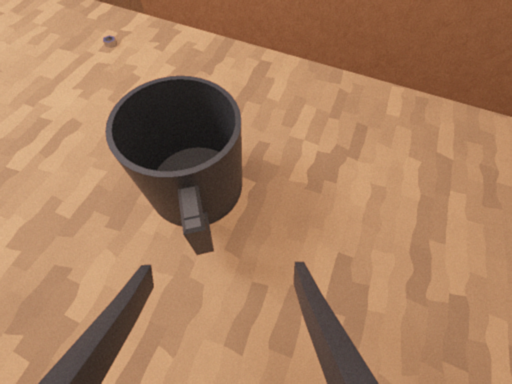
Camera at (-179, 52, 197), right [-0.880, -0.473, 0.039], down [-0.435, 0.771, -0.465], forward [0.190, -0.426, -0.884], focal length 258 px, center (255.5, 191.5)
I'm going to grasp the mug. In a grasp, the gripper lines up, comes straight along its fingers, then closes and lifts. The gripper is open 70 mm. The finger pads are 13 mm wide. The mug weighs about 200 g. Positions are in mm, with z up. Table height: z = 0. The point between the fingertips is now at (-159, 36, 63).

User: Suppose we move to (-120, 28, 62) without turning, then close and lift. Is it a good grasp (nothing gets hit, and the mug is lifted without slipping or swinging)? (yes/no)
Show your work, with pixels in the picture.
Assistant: Open fingertips: (105, 225) and (235, 224)
Their height above the table: 62 mm
Way in: clear.
The fingers overlap it by 6 mm from their tips.
Width at the pads: 12 mm
Once gripped, the pads press on it head-on.
Weight: about 200 g
Center of mass: (190, 169)
The pads can hold that.
Answer: yes

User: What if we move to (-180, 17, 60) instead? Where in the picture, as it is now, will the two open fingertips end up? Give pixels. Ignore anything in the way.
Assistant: (210, 264) and (343, 261)

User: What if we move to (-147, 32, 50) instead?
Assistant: (148, 263) and (274, 260)

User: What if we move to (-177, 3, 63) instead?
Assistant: (219, 236) and (348, 234)

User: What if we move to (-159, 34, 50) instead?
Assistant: (162, 276) and (291, 273)
